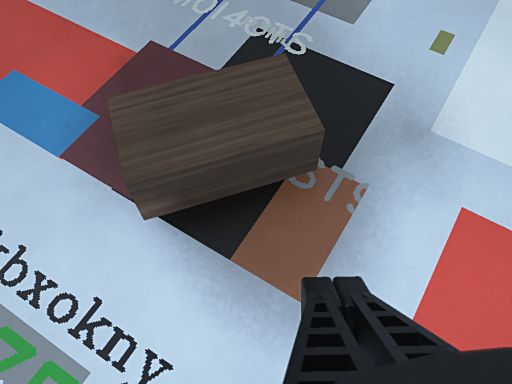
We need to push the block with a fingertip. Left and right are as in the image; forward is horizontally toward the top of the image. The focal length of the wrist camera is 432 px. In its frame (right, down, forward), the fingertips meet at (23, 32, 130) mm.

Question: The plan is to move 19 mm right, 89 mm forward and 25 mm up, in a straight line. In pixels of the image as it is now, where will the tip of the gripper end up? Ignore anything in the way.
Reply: (373, 29)

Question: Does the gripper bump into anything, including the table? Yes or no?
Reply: No

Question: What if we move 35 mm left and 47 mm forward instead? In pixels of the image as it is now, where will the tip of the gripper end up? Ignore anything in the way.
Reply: (221, 169)

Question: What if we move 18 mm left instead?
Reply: (270, 298)

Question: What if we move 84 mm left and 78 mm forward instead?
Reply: (100, 103)

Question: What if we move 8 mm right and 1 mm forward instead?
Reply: (356, 295)
